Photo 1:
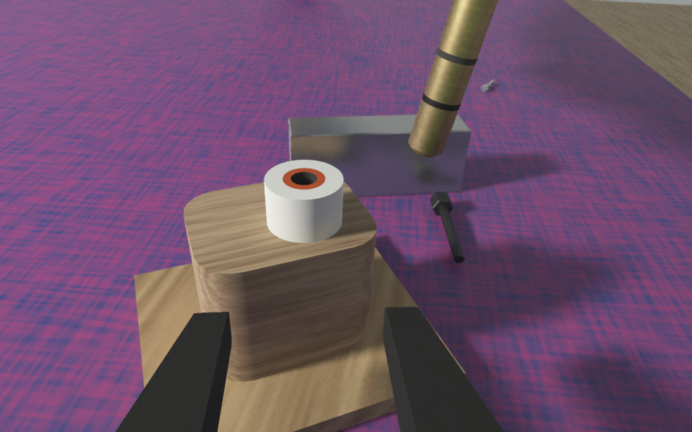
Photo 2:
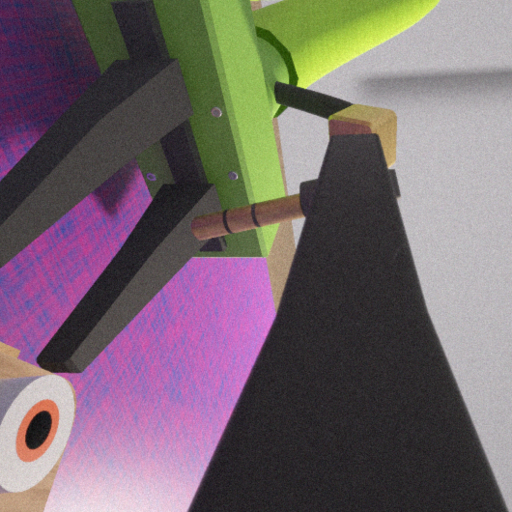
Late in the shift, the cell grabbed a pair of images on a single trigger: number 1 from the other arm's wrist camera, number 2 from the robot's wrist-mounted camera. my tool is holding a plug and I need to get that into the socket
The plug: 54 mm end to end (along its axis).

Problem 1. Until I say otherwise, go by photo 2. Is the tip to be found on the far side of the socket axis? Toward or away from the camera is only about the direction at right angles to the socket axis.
Yes
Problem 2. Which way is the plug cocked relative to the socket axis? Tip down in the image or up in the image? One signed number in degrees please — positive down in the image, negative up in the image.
+6.8
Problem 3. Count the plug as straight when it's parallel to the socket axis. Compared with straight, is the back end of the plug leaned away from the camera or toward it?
Toward the camera
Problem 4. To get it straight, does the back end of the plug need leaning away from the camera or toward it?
Away from the camera
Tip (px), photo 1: (424, 151)
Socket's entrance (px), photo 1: (304, 178)
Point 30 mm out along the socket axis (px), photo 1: (302, 65)
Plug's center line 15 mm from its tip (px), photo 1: (452, 67)
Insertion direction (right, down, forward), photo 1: [-0.03, 0.82, 0.57]
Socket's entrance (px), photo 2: (38, 429)
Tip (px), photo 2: (195, 228)
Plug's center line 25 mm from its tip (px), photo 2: (287, 208)
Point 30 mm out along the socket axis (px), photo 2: (185, 417)
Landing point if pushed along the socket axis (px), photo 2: (89, 236)
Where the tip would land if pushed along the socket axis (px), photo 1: (408, 269)
